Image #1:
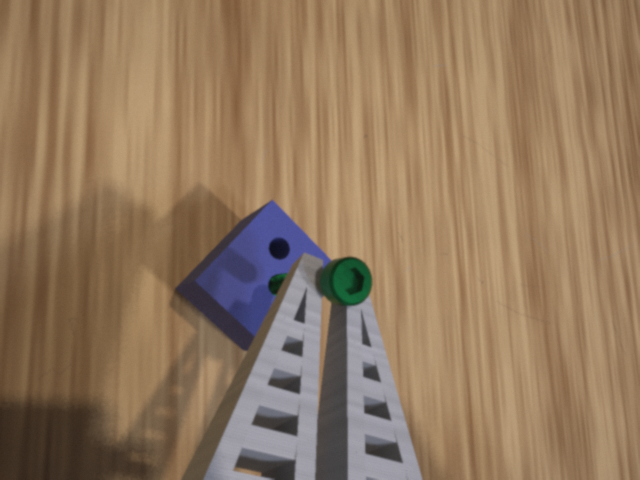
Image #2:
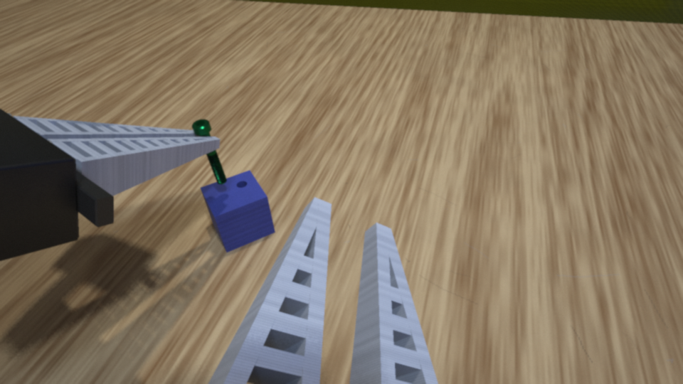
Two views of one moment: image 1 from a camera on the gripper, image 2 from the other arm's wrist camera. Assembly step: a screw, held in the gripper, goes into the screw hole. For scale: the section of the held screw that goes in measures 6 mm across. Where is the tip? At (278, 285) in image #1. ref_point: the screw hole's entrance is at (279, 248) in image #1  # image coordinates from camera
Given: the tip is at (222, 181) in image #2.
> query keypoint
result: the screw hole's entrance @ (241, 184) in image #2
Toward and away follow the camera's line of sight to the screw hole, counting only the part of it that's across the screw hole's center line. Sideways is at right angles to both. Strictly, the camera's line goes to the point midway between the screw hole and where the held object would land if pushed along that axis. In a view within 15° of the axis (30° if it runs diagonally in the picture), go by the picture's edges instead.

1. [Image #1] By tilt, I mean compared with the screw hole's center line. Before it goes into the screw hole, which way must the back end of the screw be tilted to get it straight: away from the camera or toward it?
The back end must be tilted 2° away from the camera.
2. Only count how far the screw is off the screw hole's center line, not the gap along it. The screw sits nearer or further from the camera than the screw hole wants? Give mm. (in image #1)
Nearer, 7.7 mm.
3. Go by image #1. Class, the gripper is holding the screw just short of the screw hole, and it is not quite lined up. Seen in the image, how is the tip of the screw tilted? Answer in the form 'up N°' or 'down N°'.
up 2°
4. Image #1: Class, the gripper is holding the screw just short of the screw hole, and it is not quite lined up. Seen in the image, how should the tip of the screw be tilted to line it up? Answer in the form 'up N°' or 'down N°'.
down 2°
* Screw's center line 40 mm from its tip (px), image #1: (349, 281)
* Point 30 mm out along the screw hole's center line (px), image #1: (325, 231)
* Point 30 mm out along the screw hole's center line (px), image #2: (231, 144)
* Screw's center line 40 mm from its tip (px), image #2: (200, 125)
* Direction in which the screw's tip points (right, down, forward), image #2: [0.08, 0.72, 0.69]
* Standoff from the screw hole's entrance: 10.6 mm
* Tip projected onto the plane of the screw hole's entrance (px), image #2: (226, 194)
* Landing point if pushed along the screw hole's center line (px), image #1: (264, 287)
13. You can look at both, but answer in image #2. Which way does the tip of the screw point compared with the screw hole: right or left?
Right
